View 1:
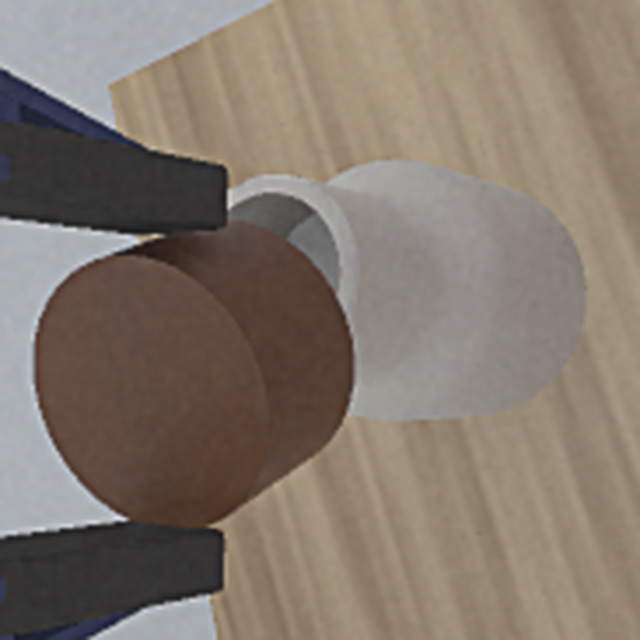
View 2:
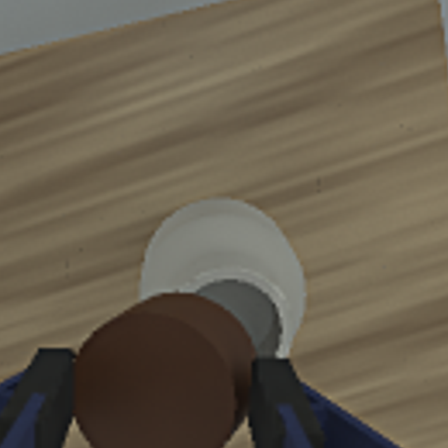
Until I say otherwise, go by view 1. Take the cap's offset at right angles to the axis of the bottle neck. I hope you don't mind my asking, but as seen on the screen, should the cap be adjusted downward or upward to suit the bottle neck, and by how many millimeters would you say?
Upward, 8 mm
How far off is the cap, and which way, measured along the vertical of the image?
8 mm toward the bottom
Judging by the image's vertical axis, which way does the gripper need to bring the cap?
Up
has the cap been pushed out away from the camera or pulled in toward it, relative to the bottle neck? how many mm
pulled in toward the camera, 5 mm
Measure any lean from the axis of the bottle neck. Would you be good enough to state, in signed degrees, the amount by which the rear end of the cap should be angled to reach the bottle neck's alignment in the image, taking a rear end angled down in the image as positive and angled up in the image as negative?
-16.9°
